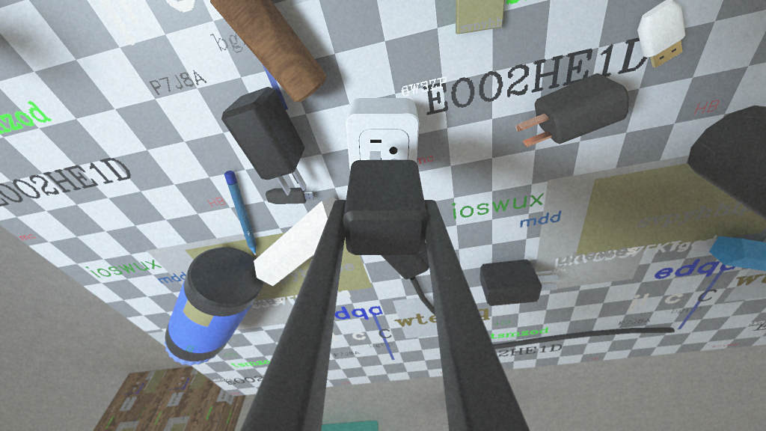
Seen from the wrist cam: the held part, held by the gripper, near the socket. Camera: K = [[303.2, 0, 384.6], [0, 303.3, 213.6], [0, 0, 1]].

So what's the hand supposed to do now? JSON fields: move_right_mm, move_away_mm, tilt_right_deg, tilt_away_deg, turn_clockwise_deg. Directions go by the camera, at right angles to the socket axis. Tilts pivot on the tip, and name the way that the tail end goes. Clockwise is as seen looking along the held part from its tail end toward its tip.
{"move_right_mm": -0.1, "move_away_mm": 0.2, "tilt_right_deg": 0, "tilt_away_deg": 0, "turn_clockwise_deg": 0}
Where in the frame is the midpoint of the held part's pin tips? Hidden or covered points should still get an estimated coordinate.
(384, 161)
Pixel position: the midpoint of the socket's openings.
(384, 150)
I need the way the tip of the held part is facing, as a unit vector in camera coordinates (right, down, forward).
[-0.01, -0.63, 0.78]
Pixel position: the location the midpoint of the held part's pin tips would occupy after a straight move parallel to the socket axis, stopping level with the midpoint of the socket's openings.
(384, 150)
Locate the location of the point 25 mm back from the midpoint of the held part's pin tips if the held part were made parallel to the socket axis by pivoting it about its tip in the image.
(384, 184)
